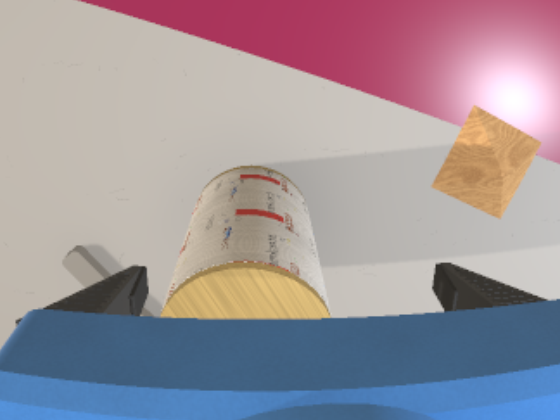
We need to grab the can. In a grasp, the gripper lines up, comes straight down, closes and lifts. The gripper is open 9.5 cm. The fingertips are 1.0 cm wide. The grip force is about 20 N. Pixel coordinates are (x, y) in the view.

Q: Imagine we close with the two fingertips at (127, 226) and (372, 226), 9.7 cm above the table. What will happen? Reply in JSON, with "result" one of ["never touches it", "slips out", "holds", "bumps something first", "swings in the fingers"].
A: {"result": "slips out"}
